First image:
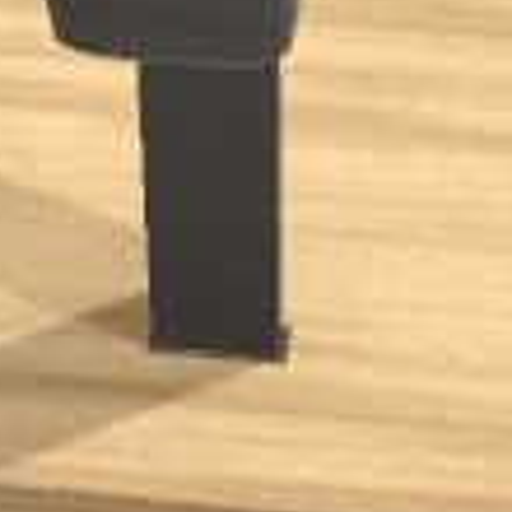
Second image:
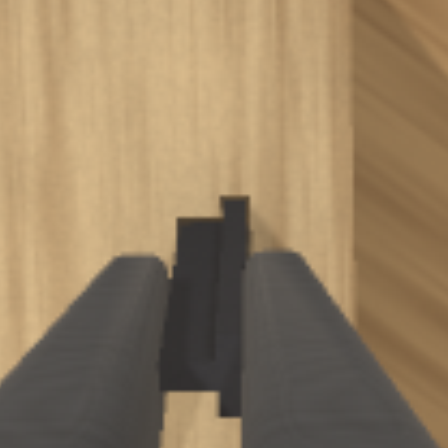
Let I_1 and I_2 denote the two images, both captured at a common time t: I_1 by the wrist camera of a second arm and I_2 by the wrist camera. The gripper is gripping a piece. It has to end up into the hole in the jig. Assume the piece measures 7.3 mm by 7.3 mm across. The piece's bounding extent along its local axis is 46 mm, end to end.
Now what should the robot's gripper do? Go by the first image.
It's lined up and straight, so guide it straight in.
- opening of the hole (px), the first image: (225, 310)
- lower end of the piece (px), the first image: (223, 307)
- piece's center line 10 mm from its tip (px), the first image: (220, 177)
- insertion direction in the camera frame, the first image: [0.01, 0.65, 0.76]
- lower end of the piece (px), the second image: (213, 233)
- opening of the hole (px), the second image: (213, 232)
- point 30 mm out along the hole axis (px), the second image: (206, 319)
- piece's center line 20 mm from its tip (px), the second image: (209, 287)
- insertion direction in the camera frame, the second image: [-0.02, -0.21, 0.98]
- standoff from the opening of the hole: 0 mm
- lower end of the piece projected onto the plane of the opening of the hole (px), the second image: (213, 233)
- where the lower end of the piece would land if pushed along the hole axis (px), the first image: (223, 310)
